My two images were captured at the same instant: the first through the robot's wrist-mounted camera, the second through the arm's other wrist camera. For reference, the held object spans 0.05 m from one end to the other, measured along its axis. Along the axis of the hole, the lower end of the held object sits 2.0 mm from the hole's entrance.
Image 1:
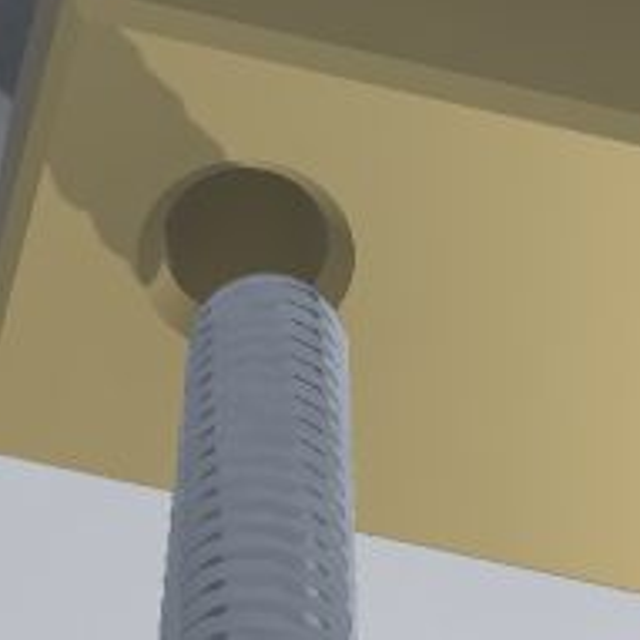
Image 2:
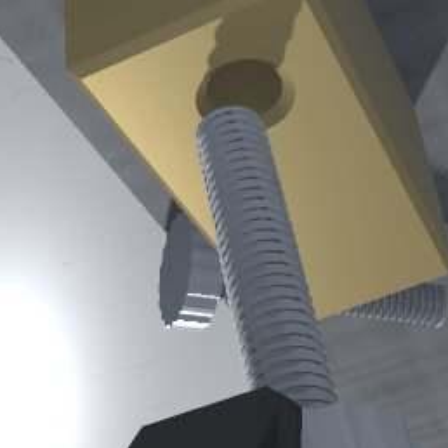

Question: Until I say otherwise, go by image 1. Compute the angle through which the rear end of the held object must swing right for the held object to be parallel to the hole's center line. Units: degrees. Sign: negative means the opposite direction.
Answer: 2
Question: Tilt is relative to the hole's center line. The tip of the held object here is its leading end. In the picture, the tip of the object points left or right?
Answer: right
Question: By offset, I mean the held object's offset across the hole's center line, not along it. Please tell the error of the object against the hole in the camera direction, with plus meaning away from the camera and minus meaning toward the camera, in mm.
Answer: +3 mm
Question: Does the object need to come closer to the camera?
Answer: Yes.
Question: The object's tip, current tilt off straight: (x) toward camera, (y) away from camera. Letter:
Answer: y
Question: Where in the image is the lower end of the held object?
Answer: [268, 343]
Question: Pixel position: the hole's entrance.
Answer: [245, 257]
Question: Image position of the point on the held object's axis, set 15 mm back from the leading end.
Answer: [261, 547]
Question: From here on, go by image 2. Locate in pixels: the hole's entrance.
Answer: [245, 97]
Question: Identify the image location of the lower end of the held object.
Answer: [230, 132]
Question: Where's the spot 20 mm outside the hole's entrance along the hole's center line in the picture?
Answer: [267, 240]
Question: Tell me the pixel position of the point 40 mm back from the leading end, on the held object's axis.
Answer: [299, 427]
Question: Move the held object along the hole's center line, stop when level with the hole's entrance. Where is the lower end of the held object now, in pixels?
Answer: [228, 119]
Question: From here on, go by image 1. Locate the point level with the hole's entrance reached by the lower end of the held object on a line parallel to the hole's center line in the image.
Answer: [267, 317]
